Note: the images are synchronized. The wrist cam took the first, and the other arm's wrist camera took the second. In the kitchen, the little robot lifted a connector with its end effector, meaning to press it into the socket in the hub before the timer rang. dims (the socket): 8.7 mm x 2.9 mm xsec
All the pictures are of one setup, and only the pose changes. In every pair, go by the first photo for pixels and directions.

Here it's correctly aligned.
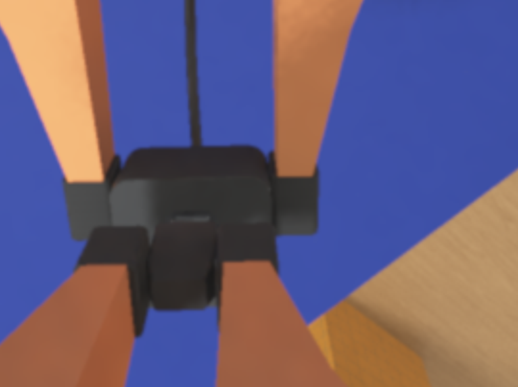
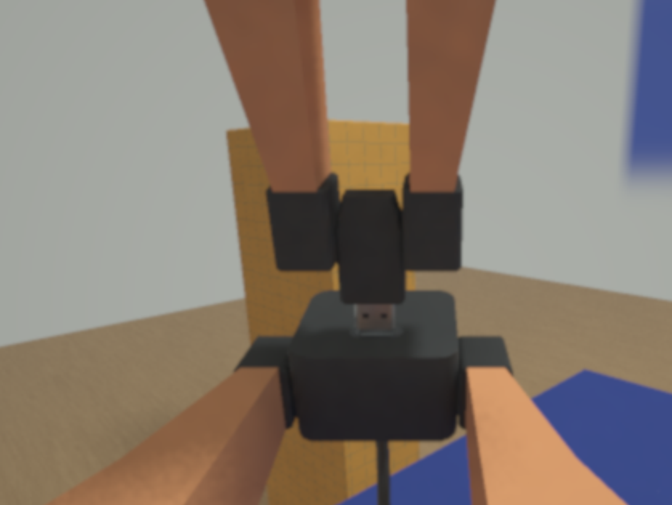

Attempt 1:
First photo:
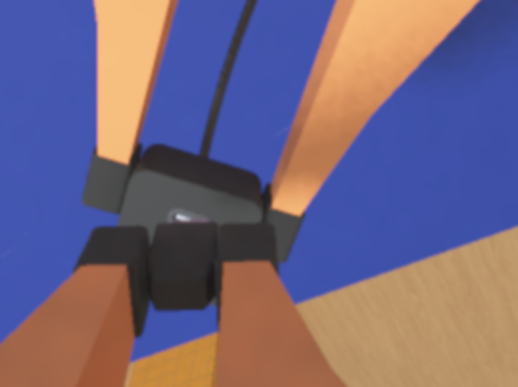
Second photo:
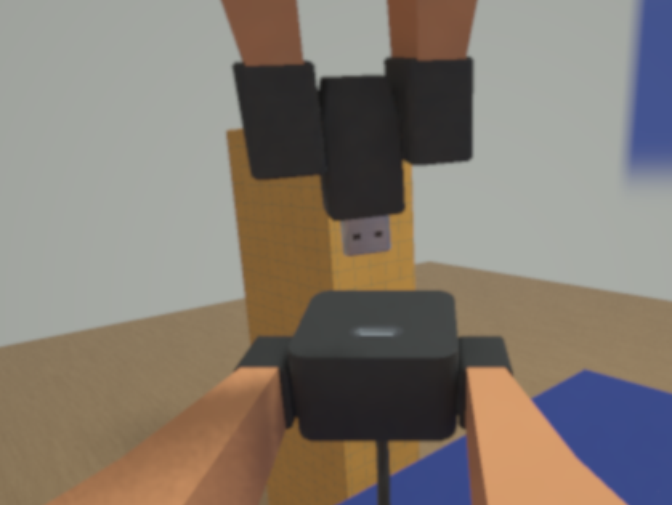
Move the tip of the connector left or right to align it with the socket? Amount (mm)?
0 mm
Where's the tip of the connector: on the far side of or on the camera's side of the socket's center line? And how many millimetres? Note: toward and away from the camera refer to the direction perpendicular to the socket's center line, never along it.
camera's side, 10 mm
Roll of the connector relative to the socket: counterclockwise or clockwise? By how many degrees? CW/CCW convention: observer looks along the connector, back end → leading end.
counterclockwise, 19°
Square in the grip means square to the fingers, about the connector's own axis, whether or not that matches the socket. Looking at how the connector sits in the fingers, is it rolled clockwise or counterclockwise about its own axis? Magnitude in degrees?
0°
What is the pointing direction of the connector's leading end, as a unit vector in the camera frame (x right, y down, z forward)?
[-0.01, -0.38, 0.92]

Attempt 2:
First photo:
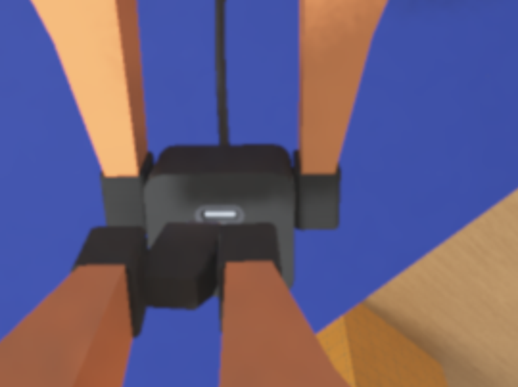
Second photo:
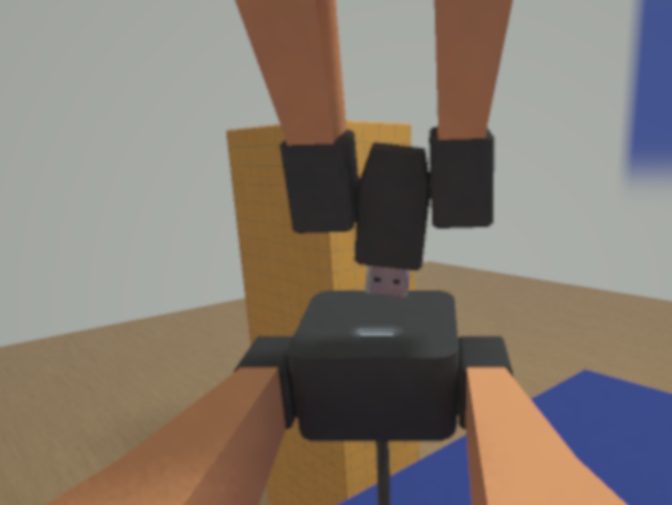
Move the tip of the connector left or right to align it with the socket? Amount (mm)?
right, 3 mm
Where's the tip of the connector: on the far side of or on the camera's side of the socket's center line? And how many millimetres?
camera's side, 1 mm
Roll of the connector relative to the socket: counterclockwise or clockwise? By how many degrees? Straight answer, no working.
0°
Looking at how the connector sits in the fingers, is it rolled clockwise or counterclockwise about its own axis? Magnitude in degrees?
0°
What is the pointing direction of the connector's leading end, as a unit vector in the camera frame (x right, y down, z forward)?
[0.14, -0.36, 0.92]

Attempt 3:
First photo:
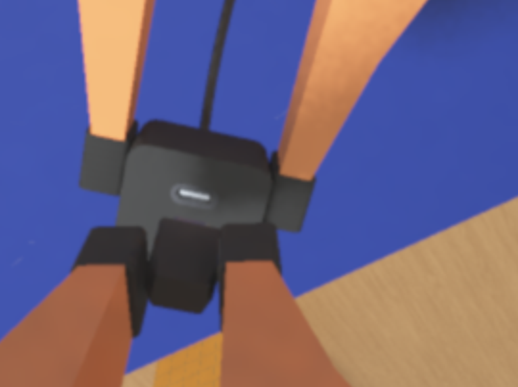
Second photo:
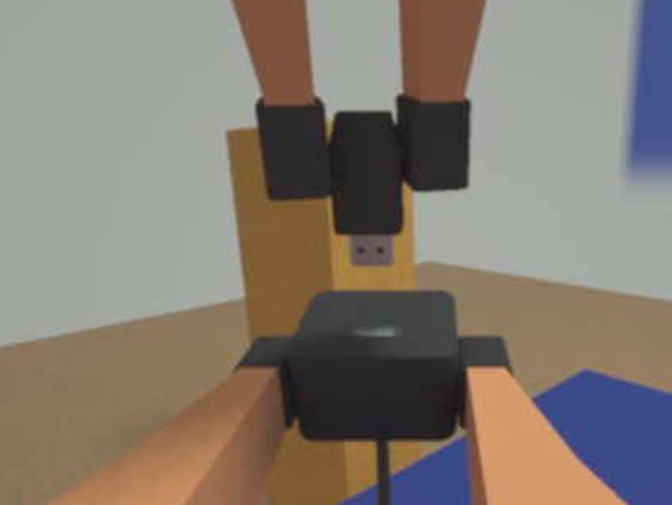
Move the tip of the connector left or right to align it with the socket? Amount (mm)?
0 mm
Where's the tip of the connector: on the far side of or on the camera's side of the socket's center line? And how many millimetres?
0 mm
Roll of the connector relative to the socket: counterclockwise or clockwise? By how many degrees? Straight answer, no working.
0°
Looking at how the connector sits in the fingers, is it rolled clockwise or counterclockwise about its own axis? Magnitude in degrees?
clockwise, 14°
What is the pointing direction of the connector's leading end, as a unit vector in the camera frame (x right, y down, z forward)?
[-0.01, -0.38, 0.92]

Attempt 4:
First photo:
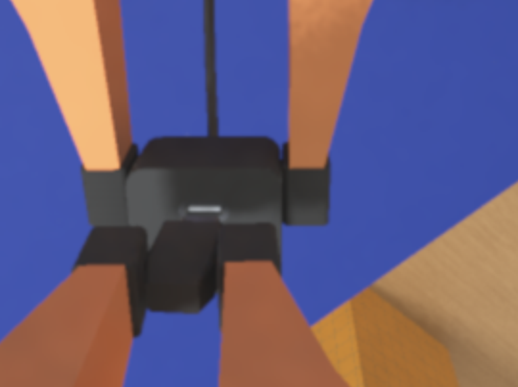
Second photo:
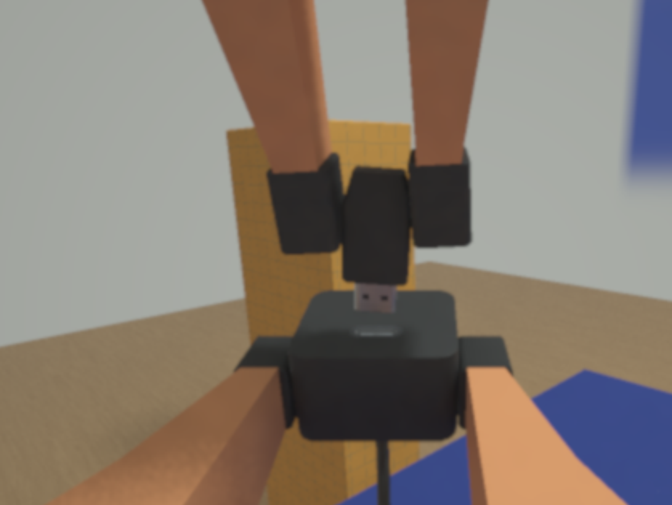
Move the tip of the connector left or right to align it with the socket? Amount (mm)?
0 mm
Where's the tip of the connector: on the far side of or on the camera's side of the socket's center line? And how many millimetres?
0 mm
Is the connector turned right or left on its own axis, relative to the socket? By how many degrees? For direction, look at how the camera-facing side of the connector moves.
0°
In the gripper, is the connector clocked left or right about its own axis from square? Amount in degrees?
0°
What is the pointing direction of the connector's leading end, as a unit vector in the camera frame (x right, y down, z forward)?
[0.11, -0.43, 0.90]
